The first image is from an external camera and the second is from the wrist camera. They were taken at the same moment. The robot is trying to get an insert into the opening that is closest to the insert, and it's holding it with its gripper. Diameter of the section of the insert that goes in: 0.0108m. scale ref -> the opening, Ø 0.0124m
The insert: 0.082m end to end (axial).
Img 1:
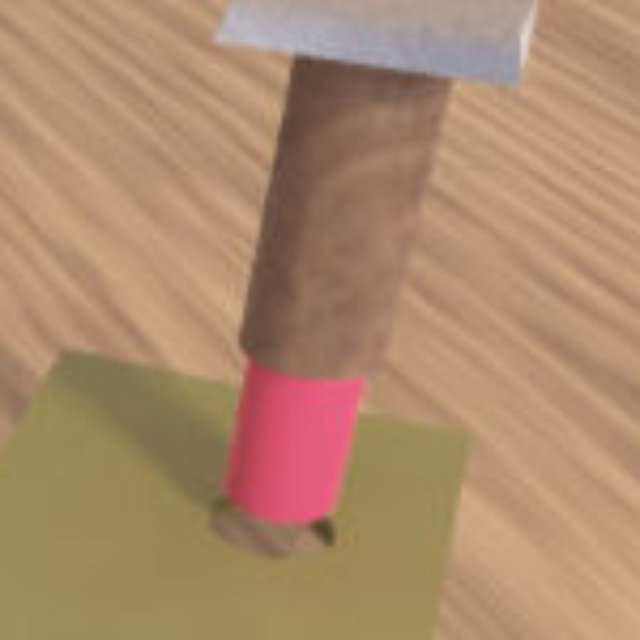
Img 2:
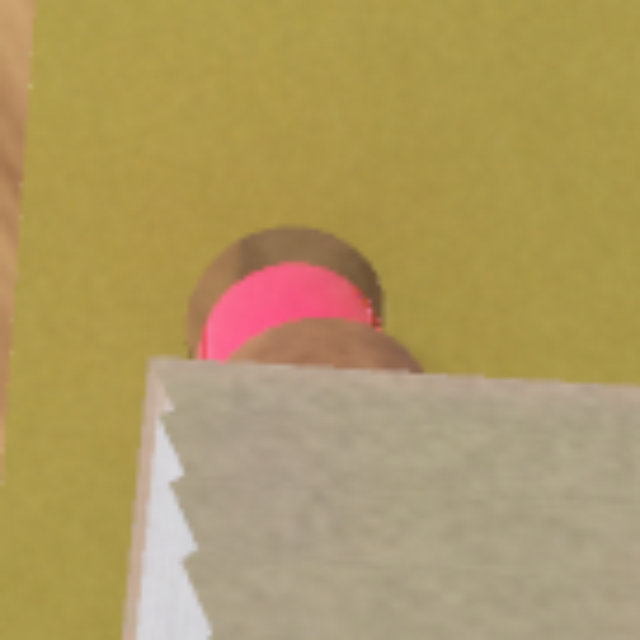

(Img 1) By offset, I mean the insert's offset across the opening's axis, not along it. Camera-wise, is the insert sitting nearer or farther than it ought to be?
farther
